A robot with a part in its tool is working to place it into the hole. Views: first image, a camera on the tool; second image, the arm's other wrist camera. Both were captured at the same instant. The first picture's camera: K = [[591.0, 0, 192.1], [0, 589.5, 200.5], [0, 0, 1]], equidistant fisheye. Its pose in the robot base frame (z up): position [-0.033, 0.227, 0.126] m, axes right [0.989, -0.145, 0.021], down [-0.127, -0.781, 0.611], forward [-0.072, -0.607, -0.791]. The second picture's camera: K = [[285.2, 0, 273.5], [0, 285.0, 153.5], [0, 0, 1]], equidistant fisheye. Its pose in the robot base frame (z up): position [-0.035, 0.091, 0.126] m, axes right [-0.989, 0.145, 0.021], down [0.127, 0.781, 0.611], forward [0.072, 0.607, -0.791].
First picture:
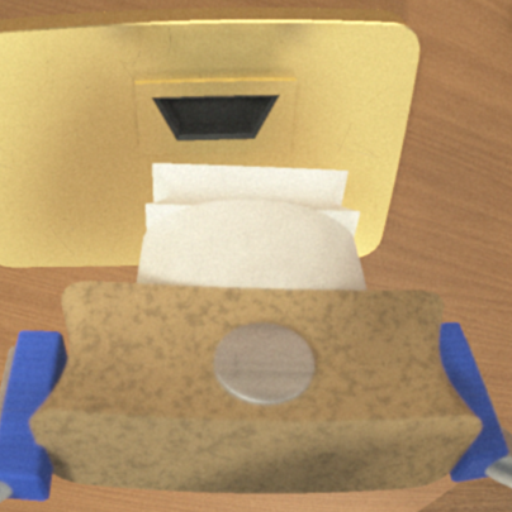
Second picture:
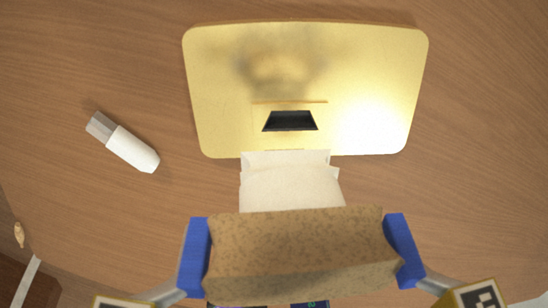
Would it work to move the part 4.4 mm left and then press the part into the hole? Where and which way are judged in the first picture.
Not yet. Tilt the part's rear end 4 degrees right, pivoting on its tip. Then make that move, and guide it straight in.
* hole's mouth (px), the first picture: (216, 118)
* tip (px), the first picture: (246, 184)
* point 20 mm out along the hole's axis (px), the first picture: (221, 168)
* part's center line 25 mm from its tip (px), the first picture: (251, 280)
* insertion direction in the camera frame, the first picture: [-0.02, -0.61, 0.79]
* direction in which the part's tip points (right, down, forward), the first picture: [0.04, -0.61, 0.79]
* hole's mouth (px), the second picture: (290, 120)
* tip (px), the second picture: (284, 157)
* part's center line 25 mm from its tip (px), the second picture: (292, 203)
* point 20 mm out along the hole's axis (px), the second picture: (293, 145)
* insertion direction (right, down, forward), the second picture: [-0.02, -0.61, 0.79]
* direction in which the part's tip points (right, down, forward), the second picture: [-0.08, -0.61, 0.79]
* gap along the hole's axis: 26.6 mm
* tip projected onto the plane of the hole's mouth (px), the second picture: (281, 122)
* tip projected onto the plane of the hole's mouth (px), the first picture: (235, 115)
